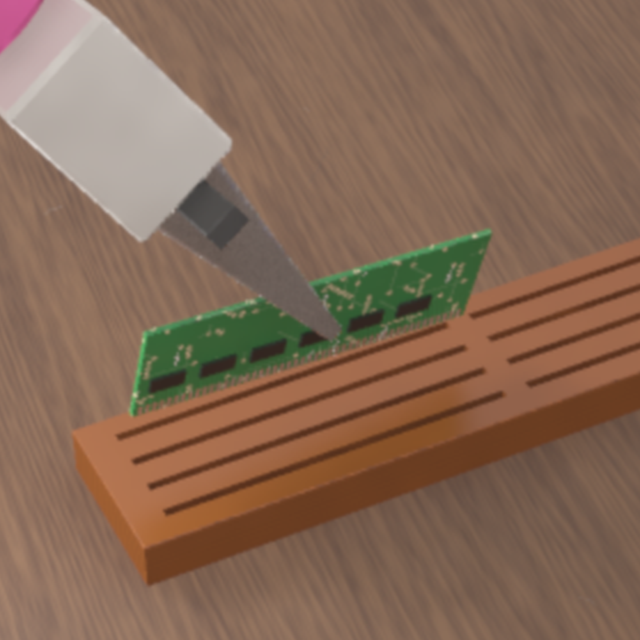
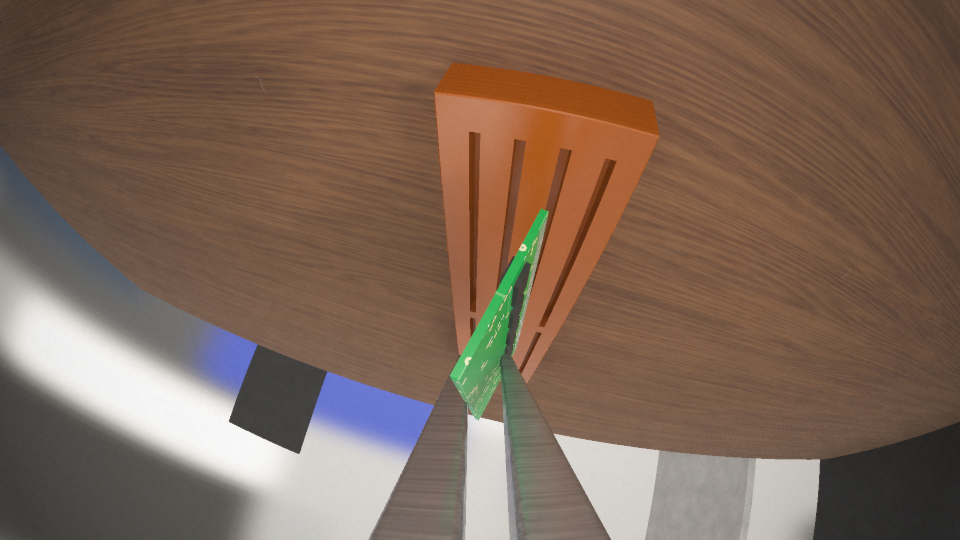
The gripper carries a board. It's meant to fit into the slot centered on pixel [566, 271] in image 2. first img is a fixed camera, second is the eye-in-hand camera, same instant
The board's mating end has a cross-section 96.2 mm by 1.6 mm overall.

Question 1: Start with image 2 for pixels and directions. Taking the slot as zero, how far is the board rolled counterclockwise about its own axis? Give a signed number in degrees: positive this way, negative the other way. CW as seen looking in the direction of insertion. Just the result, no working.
1
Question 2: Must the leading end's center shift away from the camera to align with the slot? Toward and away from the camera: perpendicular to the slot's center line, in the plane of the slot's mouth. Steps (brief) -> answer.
Image 2: leading end at [524, 304], slot at [566, 271]
Image 1: leading end at [300, 363], slot at [285, 380]
Let g be the gap along the axis, d the offset away from image 2's camera, and s the offset to the right in image 2
s ≈ -11.0 mm
In image 2 it looks 11.6 mm out along the axis: 0.85 g + 0.53 d + 0.03 s = 11.6
In image 1 it looks 3.8 mm across the axis (right is positive): 0.86 d - 0.5 s = 3.8
Solving: g = 15.3 mm, d = -2.0 mm
Final answer: yes
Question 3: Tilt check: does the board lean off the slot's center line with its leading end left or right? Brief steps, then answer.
Leading end at [524, 304]
30 mm back along its center line: [478, 394]
If it were straight, that would be at [504, 402]
The difference has a component of 27.9 px left
At about 3.65 px/mm, that's 27.9 / 3.65 = 7.6 mm
Its tail end leans asin(7.6 / 30) = 15° that way, so its leading end points right
Final answer: right
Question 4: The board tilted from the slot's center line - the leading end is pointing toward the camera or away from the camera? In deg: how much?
3° toward
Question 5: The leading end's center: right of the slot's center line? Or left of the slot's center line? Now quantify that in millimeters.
11.0 mm left
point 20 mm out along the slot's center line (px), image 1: [284, 323]
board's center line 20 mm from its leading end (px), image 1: [313, 316]
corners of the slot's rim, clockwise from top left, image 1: [120, 433], [441, 323], [445, 329], [124, 439]
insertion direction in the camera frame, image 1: [0.07, 0.73, 0.68]
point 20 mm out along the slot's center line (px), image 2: [558, 327]
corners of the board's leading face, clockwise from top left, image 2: [539, 215], [547, 218], [517, 345], [513, 344]
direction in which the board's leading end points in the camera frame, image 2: [0.46, -0.80, 0.37]
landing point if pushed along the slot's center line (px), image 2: [532, 262]
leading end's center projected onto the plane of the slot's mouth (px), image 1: [301, 406]
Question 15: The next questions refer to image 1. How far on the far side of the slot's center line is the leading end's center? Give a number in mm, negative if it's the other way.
-10.5
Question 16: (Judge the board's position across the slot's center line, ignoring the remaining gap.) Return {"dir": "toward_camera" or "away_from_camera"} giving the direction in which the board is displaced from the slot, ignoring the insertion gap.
{"dir": "toward_camera"}
